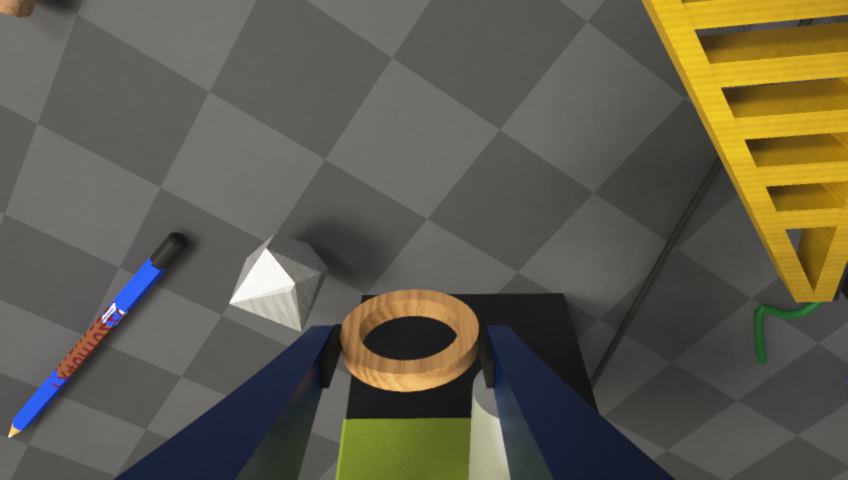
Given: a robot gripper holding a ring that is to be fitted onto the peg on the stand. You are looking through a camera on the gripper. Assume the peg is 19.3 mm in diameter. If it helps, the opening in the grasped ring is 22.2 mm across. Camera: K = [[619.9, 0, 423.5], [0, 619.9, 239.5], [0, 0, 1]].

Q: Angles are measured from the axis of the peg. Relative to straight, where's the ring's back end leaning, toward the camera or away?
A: It's leaning away from the camera.
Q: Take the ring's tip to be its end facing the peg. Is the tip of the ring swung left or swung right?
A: It's swung right.
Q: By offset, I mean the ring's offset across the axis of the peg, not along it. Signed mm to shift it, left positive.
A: -24.0 mm
